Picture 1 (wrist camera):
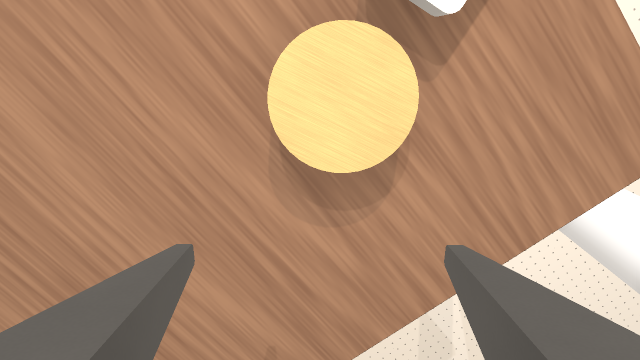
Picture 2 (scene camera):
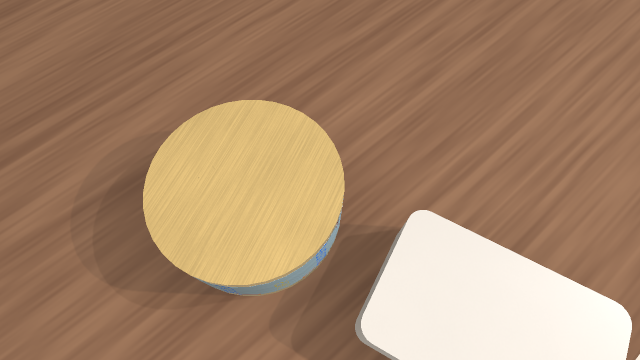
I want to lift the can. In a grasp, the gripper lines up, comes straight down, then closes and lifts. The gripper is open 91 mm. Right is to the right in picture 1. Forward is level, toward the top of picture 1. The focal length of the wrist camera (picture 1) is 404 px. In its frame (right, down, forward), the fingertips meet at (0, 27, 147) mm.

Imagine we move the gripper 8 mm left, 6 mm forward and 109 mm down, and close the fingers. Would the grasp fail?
Yes.

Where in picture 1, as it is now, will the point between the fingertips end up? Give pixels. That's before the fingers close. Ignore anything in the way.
(306, 156)

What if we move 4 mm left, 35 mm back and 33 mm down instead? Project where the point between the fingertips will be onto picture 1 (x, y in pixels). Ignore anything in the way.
(311, 284)

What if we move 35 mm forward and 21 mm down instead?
(319, 145)

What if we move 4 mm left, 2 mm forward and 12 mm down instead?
(310, 233)

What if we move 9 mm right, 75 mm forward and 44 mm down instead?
(340, 35)
